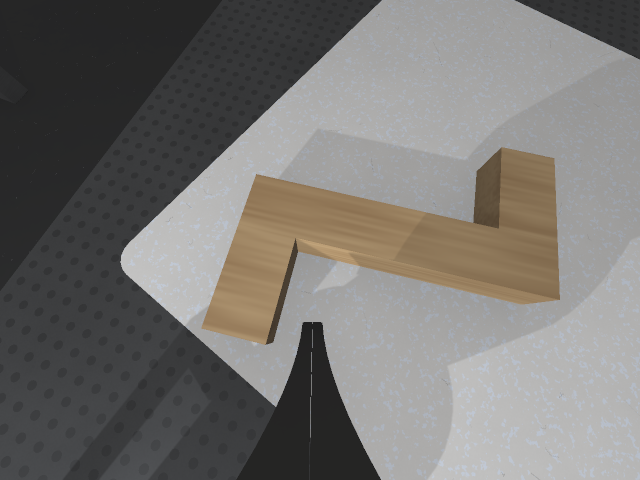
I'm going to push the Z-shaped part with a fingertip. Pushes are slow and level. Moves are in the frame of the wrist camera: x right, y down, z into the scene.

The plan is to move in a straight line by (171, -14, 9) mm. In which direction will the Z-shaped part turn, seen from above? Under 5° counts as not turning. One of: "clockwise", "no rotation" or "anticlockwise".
no rotation

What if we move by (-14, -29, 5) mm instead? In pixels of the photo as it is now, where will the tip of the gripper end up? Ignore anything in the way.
(285, 267)

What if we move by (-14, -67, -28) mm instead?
(276, 185)

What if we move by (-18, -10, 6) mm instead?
(279, 302)

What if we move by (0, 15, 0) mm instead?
(312, 353)
